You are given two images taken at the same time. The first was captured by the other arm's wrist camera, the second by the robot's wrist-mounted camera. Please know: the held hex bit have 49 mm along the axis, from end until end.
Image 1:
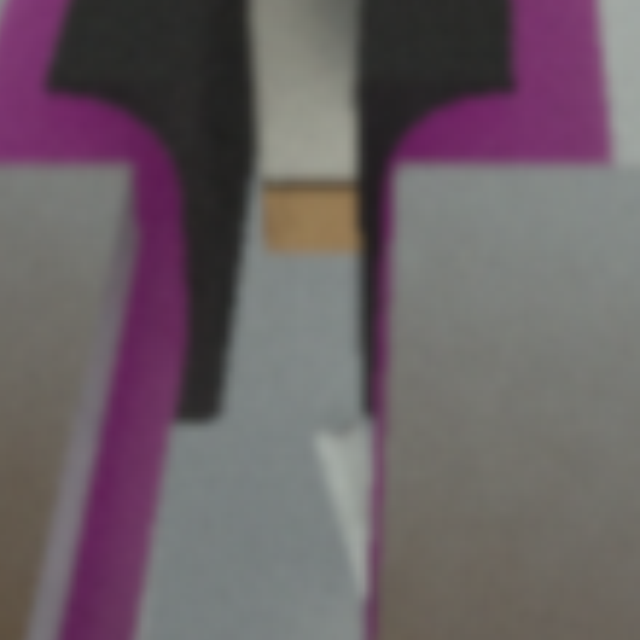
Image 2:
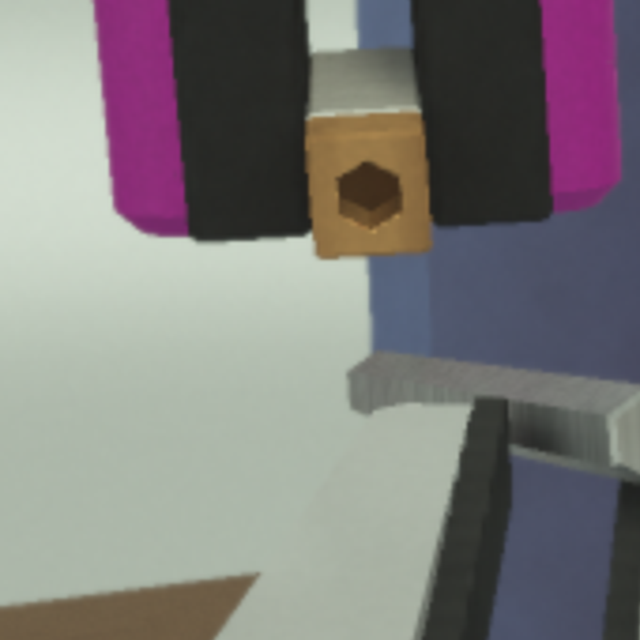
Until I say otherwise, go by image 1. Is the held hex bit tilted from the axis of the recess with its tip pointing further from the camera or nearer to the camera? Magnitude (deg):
further, 16 degrees

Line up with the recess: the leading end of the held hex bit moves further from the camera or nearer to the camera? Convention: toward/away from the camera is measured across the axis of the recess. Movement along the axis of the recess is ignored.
nearer

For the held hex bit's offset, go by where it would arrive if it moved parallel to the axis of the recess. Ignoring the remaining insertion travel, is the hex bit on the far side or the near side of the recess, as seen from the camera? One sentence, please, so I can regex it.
It is on the far side.

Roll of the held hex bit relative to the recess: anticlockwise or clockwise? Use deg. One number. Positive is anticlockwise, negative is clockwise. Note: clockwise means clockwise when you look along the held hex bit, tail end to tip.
-1
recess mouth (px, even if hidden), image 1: (324,211)
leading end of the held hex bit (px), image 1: (337,418)
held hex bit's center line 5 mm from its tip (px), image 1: (352,470)
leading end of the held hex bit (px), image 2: (378,386)
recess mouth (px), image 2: (369,196)
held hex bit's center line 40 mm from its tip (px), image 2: (585,424)
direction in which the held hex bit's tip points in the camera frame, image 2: [-0.37, -0.04, 0.93]
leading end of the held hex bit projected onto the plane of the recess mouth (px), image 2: (373,263)
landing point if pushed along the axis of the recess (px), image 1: (327,162)

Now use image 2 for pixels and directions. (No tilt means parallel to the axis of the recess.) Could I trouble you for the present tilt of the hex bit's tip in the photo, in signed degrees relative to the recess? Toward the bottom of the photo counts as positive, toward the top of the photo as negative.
+14°
